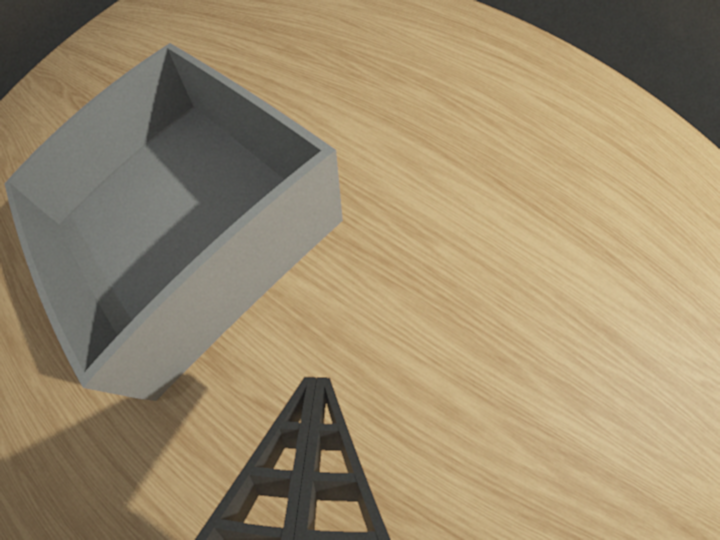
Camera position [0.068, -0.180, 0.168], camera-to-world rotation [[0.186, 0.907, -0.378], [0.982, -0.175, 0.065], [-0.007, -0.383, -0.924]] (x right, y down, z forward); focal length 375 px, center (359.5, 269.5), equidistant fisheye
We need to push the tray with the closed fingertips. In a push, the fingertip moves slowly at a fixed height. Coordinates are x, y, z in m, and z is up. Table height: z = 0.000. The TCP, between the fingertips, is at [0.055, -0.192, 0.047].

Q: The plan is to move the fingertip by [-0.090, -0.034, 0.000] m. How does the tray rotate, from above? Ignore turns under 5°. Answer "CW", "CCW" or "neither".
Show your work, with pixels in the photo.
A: The push goes from [317, 385] to [209, 179].
In the photo, it goes mostly up.
The center of mass is at [155, 203]. Projected to the push's height, it's at [131, 174].
The push's line passes right of the center of mass.
Pushing up, right of the center of mass, turns it counterclockwise.
Answer: CCW

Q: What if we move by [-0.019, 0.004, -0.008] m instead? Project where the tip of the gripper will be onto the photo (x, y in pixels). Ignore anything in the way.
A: [323, 333]
